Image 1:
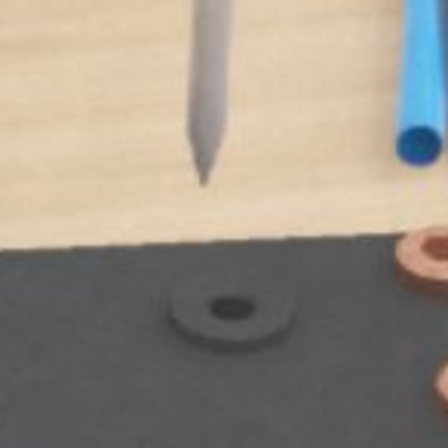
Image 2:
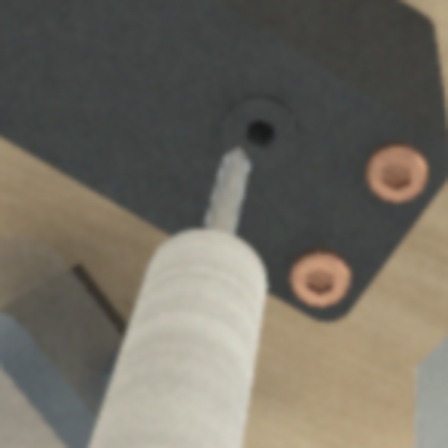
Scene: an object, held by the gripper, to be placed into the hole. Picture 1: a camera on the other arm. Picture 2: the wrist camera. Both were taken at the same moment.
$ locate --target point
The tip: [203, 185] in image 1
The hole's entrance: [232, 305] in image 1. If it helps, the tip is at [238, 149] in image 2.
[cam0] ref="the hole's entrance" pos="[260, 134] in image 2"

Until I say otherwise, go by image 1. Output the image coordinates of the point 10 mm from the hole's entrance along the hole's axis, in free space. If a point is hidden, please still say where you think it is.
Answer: [240, 170]

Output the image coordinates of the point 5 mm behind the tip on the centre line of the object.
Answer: [206, 114]

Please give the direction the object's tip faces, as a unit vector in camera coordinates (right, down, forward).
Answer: [0.03, 0.74, 0.67]

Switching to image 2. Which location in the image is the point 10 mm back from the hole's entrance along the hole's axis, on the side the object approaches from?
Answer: [252, 172]

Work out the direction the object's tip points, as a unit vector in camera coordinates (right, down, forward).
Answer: [0.00, -0.34, 0.94]

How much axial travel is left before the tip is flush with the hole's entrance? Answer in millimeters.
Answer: 9 mm

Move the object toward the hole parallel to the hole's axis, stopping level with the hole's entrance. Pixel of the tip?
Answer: [246, 117]

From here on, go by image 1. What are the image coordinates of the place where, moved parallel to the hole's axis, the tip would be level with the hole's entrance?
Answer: [196, 300]

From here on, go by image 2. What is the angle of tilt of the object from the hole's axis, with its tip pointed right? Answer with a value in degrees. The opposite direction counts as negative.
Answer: 0

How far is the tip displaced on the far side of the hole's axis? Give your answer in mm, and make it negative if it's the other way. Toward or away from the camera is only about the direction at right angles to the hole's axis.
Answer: -2

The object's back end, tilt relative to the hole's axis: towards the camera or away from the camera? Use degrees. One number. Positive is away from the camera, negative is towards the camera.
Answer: 0

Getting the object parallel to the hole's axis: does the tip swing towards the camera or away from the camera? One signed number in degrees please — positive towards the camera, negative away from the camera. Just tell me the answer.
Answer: 0

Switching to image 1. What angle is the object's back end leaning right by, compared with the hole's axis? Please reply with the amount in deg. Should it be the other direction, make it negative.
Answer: 0
